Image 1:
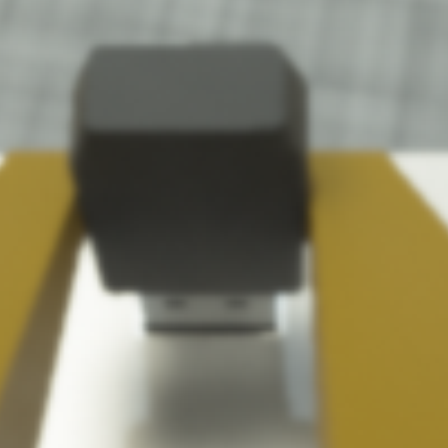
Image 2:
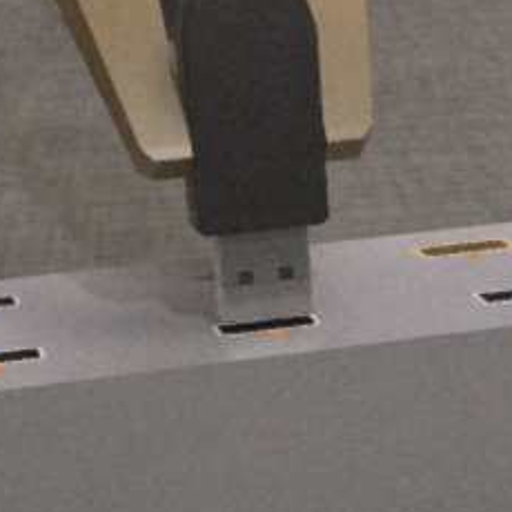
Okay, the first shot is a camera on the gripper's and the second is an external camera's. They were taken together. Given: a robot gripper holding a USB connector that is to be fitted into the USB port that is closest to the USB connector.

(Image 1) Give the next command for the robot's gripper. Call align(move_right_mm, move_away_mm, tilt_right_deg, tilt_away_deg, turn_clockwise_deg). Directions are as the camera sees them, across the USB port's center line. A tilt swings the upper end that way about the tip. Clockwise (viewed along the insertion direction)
align(0.0, 0.1, 0, 0, 0)
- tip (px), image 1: [209, 300]
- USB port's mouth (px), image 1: [209, 305]
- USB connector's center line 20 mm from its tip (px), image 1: [199, 214]
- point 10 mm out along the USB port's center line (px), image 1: [205, 265]
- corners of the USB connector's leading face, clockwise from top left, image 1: [143, 276], [275, 275], [275, 325], [141, 325]
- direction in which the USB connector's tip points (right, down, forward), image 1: [0.01, 0.60, 0.80]
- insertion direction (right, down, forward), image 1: [0.01, 0.60, 0.80]
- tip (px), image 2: [265, 314]
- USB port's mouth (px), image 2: [266, 325]
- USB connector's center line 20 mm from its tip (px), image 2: [254, 163]
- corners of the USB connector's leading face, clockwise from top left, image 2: [217, 315], [306, 304], [314, 312], [224, 323]
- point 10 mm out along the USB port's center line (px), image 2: [261, 250]
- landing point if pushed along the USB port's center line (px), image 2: [266, 325]
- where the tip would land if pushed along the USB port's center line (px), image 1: [209, 306]
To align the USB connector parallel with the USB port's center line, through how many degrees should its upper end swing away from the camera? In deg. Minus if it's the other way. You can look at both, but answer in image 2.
0
